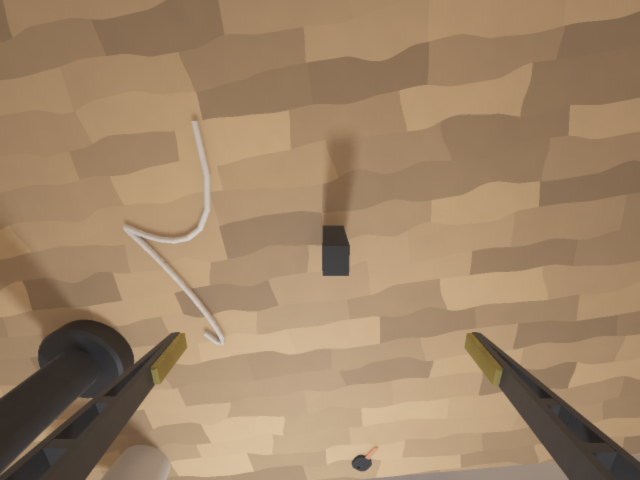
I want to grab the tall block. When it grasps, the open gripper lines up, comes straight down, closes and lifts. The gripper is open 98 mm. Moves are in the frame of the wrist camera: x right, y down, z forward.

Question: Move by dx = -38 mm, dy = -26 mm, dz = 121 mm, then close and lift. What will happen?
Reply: A finger hits the tall block on the way in.

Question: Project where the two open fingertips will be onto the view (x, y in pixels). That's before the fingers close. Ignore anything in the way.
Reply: (215, 252) and (335, 251)
